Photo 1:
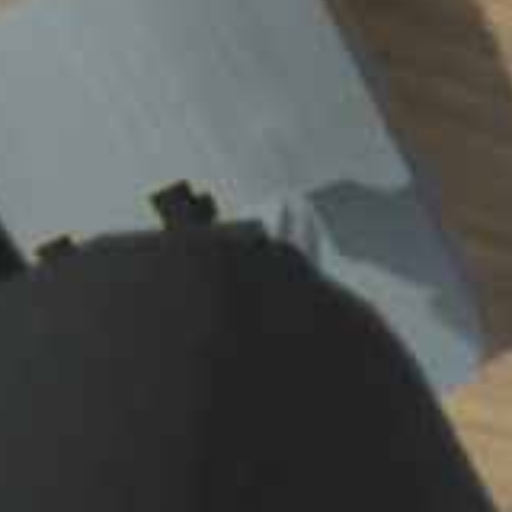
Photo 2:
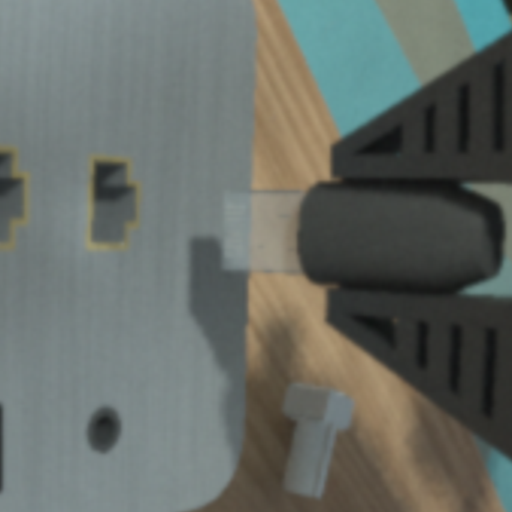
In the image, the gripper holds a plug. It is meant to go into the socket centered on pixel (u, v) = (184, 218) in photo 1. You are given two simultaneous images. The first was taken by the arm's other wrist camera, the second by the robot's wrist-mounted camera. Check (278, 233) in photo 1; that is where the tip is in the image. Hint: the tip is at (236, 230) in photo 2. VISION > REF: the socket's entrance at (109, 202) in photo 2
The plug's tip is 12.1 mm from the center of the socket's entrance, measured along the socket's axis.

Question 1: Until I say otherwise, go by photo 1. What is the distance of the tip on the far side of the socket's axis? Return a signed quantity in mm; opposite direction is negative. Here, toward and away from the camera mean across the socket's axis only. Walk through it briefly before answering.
Photo 1: tip at (278, 233), socket at (184, 218)
Photo 2: tip at (236, 230), socket at (109, 202)
Let g be the gap along the axis, d the offset away from photo 1's camera, and s the offset to the right in photo 1
s ≈ 14.4 mm
In photo 1 it looks -1.0 mm out along the axis: 0.46 g + 0.88 d - 0.08 s = -1.0
In photo 2 it looks 19.2 mm out along the axis: 0.7 g - 0.43 d + 0.57 s = 19.2
Solving: g = 12.0 mm, d = -6.1 mm
So: -6.1
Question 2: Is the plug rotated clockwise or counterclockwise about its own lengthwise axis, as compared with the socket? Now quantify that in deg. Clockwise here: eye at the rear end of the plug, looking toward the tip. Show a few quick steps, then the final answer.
Across its tip, its midline runs from (251, 245) to (305, 221)
Matched to the socket, that would run from (251, 245) to (305, 221)
So it's rolled about 0°
So: 0°
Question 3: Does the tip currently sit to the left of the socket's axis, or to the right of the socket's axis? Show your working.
Tip at (278, 233), socket at (184, 218)
Gap along the axis ≈ 12.1 mm
Pushed straight in, it lands at (280, 197)
Its miss has a component of 91.5 px right
Scale that way ≈ 6.37 px/mm
Offset = 91.5 / 6.37 = 14.4 mm
So: right
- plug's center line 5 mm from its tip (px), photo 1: (277, 249)
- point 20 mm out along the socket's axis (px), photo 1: (170, 282)
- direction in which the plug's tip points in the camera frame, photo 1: [0.02, -0.36, 0.93]
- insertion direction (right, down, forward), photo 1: [0.02, -0.36, 0.93]
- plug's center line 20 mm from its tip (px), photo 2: (349, 234)
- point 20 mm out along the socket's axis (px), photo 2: (213, 204)
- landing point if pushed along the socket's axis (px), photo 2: (176, 228)
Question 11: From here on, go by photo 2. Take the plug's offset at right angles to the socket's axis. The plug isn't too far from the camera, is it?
Yes, it is.
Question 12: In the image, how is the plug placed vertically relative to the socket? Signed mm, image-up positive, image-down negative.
-3.6 mm
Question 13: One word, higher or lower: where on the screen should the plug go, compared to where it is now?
higher
